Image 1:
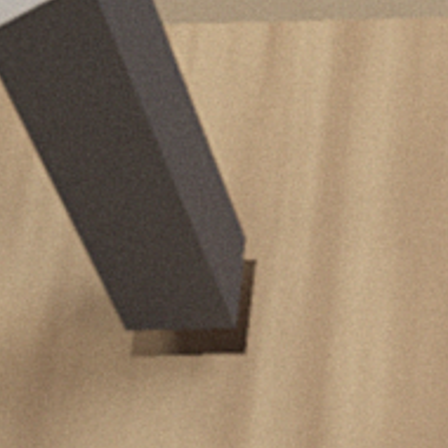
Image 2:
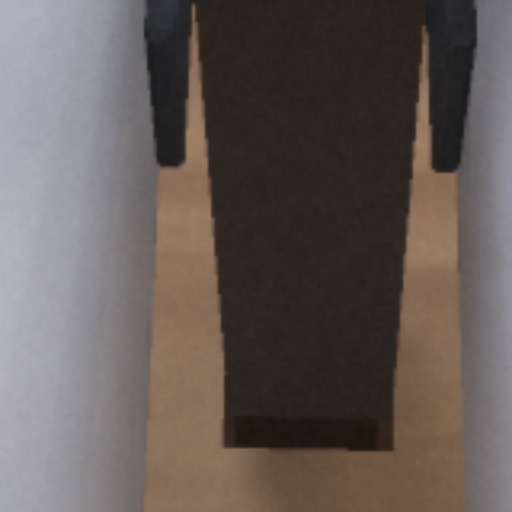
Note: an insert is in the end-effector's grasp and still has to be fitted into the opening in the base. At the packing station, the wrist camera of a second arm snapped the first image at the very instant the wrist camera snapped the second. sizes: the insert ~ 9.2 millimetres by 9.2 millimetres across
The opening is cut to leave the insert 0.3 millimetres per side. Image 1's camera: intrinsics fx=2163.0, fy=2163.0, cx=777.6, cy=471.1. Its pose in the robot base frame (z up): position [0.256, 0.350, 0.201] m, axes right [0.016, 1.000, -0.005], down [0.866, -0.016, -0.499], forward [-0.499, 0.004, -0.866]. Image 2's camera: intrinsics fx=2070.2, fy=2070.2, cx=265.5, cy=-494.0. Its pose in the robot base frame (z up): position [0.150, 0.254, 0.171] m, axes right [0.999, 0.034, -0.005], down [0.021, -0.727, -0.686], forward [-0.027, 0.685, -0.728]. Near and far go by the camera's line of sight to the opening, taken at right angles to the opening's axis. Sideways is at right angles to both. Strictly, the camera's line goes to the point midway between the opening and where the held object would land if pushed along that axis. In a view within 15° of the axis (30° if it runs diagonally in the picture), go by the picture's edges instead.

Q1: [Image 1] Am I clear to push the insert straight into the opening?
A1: Yes. It's lined up and straight, so slide it straight in.
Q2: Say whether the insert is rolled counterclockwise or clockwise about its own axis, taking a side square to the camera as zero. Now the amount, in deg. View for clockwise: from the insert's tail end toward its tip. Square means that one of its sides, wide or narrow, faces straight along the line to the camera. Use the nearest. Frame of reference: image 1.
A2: Clockwise, 25.0 degrees
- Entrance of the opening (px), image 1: (194, 307)
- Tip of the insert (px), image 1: (186, 284)
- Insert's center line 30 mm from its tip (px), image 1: (79, 42)
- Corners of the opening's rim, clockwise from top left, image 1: (143, 261), (257, 259), (246, 354), (129, 357)
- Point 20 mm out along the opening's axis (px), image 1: (132, 161)
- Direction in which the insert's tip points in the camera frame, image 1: [0.02, 0.51, 0.86]
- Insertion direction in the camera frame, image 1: [0.00, 0.50, 0.87]
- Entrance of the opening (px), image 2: (308, 362)
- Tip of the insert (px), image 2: (310, 335)
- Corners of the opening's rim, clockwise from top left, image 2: (228, 278), (391, 281), (394, 451), (222, 447)
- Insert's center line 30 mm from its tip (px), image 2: (310, 93)
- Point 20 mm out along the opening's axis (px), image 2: (312, 213)
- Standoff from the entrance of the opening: 3.5 mm
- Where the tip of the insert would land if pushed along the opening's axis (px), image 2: (309, 358)
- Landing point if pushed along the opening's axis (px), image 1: (196, 308)
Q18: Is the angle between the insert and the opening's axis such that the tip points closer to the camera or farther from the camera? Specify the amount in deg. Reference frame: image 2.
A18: Farther, 0.9 degrees
